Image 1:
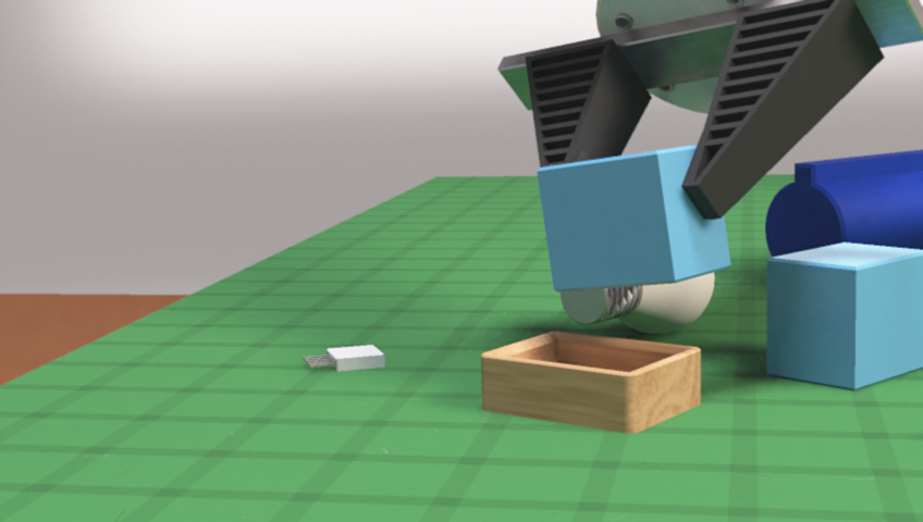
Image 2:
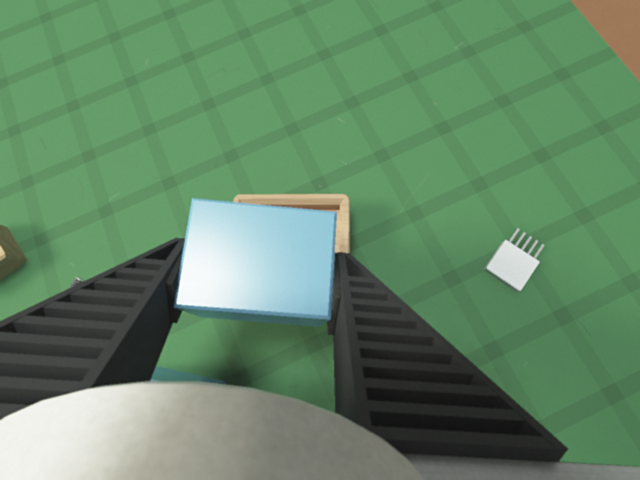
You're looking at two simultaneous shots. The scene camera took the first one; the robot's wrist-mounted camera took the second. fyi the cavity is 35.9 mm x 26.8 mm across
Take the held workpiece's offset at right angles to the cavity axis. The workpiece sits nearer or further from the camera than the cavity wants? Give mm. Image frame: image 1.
Further, 13.0 mm.
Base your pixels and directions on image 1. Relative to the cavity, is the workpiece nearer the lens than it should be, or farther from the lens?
Farther
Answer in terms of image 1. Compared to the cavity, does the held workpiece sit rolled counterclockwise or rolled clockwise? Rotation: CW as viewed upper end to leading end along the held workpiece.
clockwise
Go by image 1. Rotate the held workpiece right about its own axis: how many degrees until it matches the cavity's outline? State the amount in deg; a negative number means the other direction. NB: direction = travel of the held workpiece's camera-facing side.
3
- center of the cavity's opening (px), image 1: [590, 351]
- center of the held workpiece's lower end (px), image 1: [642, 280]
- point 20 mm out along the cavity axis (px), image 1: [589, 268]
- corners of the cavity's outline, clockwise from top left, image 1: [497, 353], [558, 334], [684, 348], [626, 370]
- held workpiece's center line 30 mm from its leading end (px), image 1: [625, 159]
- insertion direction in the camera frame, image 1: [0.03, 0.99, 0.14]
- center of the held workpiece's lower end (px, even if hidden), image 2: [265, 279]
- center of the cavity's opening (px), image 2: [288, 237]
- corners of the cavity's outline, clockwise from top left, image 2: [242, 202], [339, 202], [338, 275], [236, 274]
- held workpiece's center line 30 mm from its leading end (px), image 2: [259, 257]
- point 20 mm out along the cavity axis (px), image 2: [279, 219]
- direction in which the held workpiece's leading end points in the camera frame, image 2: [-0.08, 0.27, 0.96]
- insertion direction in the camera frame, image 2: [0.07, 0.28, 0.96]
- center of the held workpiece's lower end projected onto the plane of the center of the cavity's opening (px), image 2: [274, 287]
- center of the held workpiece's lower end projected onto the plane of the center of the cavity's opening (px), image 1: [642, 339]
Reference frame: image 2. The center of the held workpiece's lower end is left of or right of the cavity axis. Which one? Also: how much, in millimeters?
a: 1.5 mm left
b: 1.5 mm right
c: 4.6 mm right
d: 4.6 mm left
d
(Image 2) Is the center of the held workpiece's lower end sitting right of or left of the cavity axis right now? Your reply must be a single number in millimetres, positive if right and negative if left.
-4.6
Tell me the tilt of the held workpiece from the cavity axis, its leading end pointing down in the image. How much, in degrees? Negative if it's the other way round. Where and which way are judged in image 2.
-1
